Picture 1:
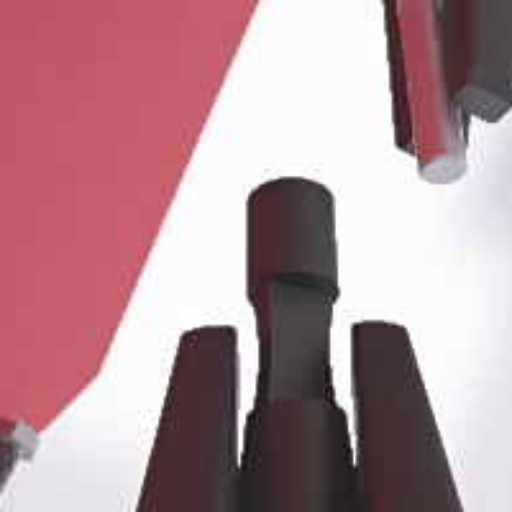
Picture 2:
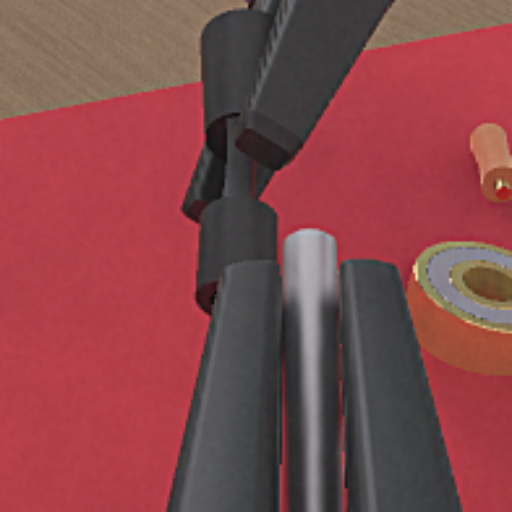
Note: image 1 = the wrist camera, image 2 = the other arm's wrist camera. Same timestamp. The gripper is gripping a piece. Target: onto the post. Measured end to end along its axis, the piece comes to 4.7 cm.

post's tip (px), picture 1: (443, 172)
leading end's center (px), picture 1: (290, 200)
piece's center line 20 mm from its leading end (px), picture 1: (294, 353)
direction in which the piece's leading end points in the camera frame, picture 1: [-0.01, -0.81, 0.59]
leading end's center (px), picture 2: (236, 301)
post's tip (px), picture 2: (309, 242)
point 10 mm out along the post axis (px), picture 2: (308, 175)
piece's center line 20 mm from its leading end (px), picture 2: (240, 179)
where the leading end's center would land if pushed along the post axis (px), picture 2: (235, 319)
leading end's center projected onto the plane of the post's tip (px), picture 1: (289, 181)

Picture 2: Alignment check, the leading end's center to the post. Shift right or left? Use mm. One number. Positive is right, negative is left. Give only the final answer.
8.6

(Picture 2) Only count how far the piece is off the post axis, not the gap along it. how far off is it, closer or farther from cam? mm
farther, 16.2 mm
